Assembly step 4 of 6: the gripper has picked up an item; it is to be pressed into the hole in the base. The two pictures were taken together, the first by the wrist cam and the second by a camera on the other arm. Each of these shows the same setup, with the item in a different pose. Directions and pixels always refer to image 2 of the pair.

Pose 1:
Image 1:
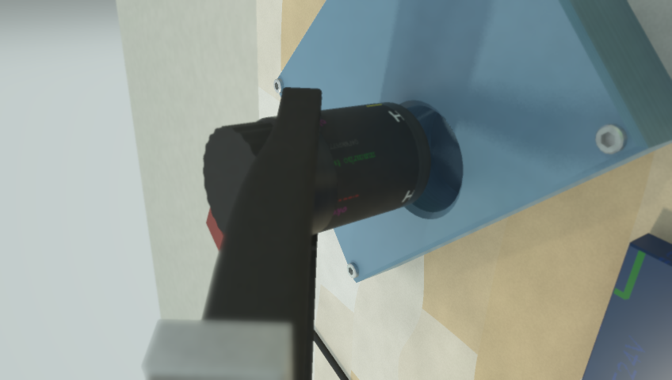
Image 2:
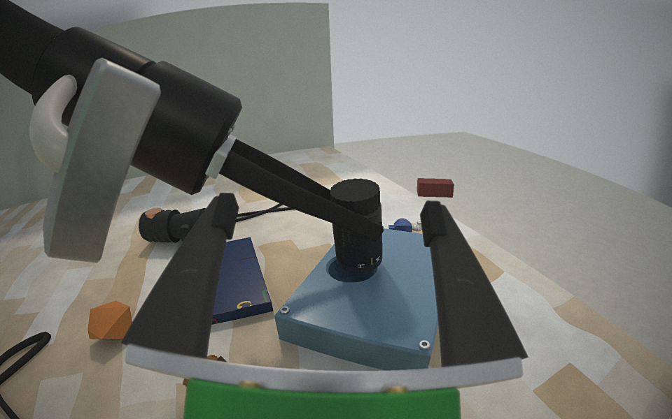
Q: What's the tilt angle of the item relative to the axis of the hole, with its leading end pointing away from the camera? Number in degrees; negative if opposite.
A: +7
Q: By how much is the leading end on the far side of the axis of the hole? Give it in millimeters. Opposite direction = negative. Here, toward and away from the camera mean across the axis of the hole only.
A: +2
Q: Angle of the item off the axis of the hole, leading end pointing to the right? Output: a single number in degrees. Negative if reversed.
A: +3
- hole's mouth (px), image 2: x=351, y=266
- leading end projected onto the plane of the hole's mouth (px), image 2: x=359, y=265
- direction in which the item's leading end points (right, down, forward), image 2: [0.09, 0.86, 0.50]

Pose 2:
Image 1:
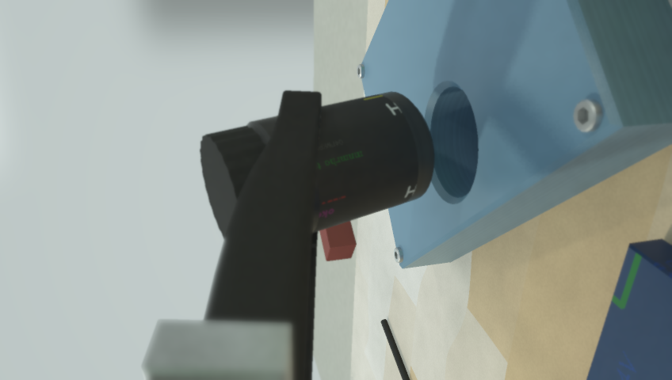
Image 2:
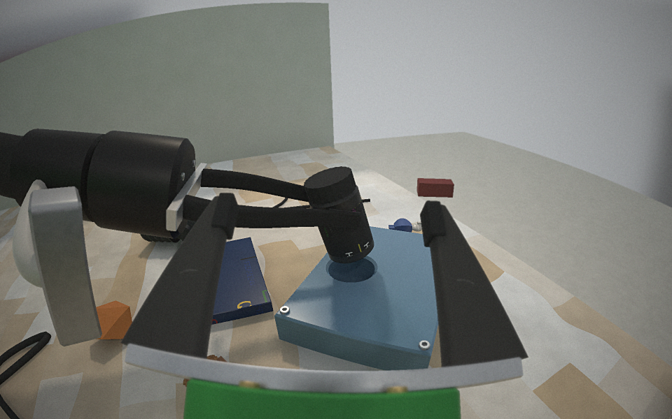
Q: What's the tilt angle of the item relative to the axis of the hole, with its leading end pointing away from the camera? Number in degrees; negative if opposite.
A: +3
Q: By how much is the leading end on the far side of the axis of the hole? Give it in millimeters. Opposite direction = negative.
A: 0
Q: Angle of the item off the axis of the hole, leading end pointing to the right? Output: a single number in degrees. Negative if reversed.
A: +15
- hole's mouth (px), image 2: x=351, y=266
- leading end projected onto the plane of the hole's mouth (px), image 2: x=352, y=266
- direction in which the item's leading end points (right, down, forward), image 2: [0.29, 0.86, 0.42]

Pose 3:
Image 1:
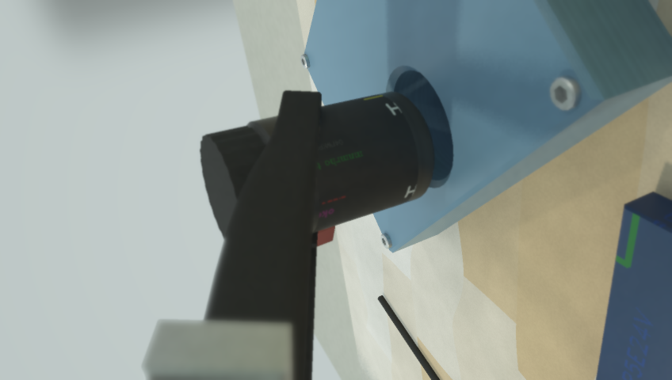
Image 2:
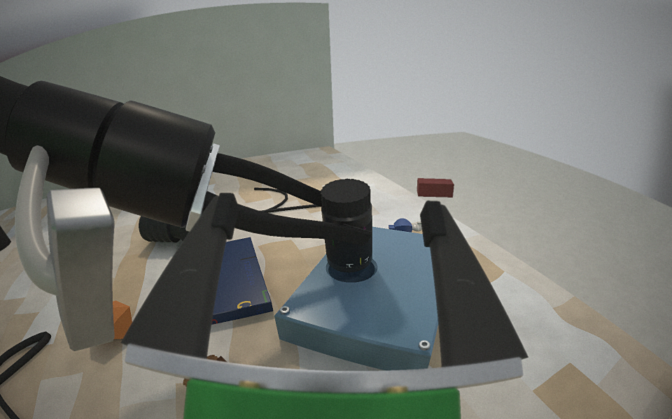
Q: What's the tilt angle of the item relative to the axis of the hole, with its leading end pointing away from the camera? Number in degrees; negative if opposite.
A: +8
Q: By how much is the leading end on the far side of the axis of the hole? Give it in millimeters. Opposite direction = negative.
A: +5
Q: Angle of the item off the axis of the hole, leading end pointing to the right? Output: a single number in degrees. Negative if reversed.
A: +2
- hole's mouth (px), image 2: x=351, y=266
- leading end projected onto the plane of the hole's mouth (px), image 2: x=349, y=263
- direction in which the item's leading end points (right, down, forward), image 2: [0.07, 0.85, 0.52]
